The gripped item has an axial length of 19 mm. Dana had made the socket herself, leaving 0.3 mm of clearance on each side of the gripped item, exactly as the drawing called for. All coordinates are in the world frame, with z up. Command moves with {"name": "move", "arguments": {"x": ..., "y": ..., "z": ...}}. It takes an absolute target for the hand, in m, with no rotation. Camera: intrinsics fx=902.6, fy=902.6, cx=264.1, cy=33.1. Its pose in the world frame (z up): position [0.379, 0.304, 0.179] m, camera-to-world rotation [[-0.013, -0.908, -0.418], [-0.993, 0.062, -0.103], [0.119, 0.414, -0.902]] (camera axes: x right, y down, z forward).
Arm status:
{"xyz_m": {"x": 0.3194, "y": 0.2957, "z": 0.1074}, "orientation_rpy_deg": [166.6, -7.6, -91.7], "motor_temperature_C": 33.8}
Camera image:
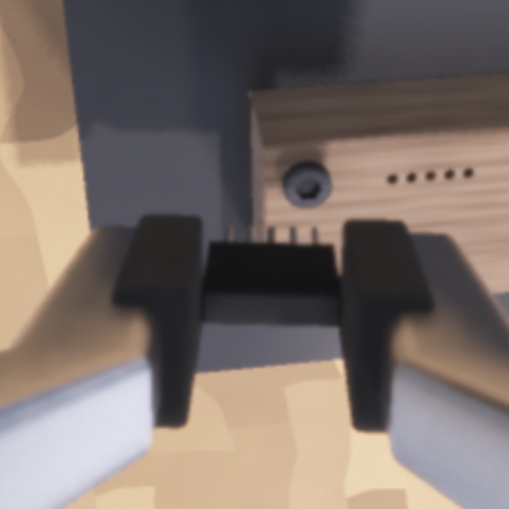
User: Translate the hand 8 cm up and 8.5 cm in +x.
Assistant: {"name": "move", "arguments": {"x": 0.4044, "y": 0.2957, "z": 0.1874}}
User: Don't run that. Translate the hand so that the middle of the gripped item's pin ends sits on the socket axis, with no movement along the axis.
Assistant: {"name": "move", "arguments": {"x": 0.3187, "y": 0.2737, "z": 0.1074}}
